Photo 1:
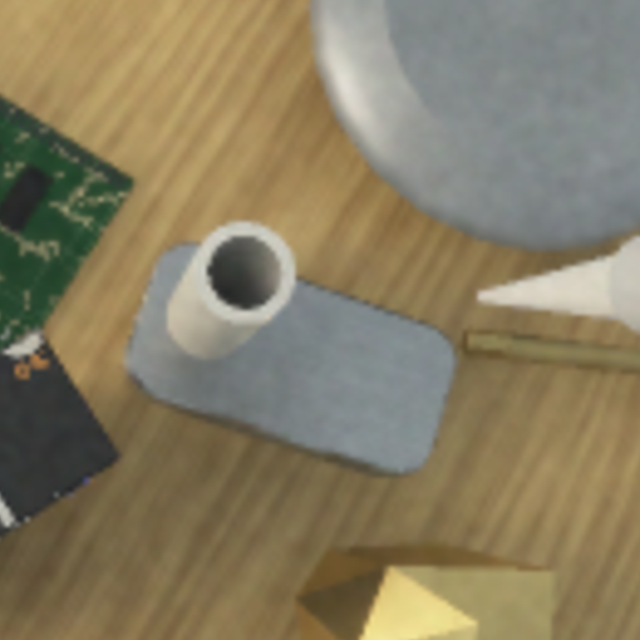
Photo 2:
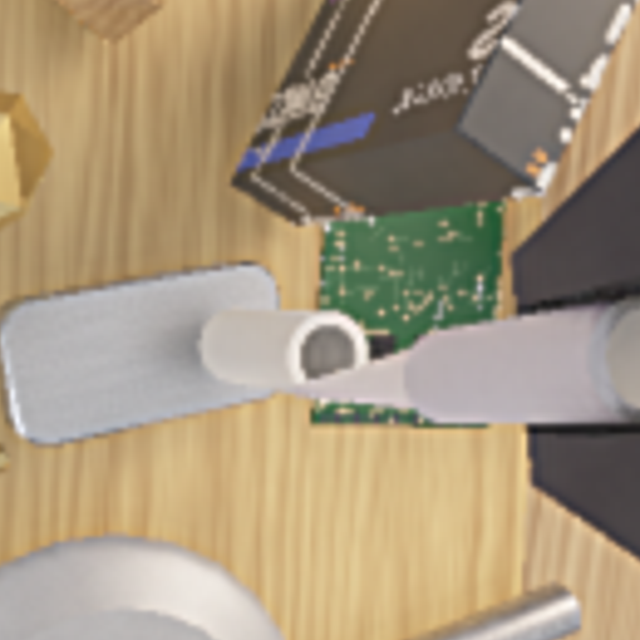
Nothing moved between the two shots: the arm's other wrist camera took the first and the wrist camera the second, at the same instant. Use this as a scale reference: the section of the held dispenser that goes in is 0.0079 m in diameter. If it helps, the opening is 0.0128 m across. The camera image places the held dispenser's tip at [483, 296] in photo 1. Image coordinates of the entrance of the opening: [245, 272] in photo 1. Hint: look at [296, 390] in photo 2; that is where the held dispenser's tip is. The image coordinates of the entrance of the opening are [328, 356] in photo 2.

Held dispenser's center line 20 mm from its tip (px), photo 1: [543, 292]
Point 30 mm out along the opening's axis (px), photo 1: [277, 232]
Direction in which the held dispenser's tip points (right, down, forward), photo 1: [-0.26, 0.03, 0.96]
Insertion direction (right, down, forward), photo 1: [-0.24, 0.17, 0.96]
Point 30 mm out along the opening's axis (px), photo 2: [409, 365]
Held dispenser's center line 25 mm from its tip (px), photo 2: [364, 384]
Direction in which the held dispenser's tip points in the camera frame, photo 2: [-0.26, 0.03, 0.96]
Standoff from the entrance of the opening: 44.0 mm
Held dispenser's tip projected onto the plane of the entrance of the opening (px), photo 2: [194, 370]
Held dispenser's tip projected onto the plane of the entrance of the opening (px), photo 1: [395, 341]

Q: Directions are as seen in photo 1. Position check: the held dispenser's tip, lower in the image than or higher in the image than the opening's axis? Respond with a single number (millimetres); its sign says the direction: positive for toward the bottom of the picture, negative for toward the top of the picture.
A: 10.8

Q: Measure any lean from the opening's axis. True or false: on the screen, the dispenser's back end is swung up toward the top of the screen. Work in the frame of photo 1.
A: False

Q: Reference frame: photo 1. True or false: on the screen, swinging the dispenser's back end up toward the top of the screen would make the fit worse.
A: False
